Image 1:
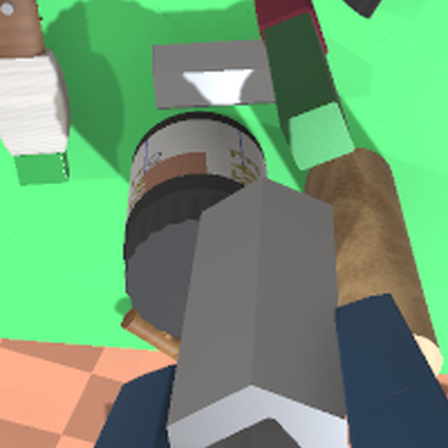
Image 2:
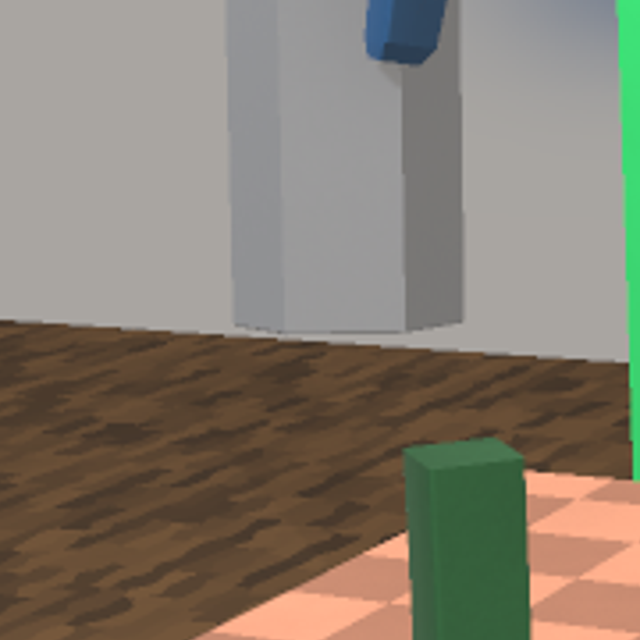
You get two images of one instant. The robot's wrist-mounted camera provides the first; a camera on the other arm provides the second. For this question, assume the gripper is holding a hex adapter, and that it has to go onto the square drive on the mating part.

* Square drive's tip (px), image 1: [317, 137]
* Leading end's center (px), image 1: [269, 239]
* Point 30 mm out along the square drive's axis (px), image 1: [345, 249]
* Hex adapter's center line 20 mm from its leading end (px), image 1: [265, 322]
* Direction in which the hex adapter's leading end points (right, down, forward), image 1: [0.04, -0.54, 0.84]
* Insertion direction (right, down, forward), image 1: [-0.06, -0.55, 0.83]
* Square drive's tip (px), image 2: [463, 453]
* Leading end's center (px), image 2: [349, 324]
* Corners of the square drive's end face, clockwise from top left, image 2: [401, 448], [494, 436], [526, 458], [429, 470]
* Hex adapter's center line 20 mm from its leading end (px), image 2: [345, 119]
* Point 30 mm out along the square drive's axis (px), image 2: [448, 139]
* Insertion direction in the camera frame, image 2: [0.04, 0.98, 0.19]
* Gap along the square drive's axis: 11.2 mm
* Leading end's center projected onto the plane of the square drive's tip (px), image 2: [355, 435]
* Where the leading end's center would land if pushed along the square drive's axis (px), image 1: [264, 199]

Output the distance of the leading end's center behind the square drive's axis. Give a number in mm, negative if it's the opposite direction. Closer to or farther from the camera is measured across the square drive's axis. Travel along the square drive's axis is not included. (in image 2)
9.5

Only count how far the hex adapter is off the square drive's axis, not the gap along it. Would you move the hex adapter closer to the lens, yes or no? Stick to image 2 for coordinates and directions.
Yes

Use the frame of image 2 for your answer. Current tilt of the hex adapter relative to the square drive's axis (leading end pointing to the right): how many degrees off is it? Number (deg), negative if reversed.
-2

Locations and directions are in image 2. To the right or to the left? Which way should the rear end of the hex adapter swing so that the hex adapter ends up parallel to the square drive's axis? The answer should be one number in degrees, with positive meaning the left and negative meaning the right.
2

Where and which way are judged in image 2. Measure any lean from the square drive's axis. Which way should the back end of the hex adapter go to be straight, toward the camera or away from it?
Toward the camera, by 5°.

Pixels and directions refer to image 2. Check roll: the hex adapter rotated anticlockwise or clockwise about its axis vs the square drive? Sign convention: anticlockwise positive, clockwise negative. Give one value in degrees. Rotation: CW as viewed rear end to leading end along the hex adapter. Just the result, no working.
13

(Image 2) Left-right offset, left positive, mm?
10.3 mm
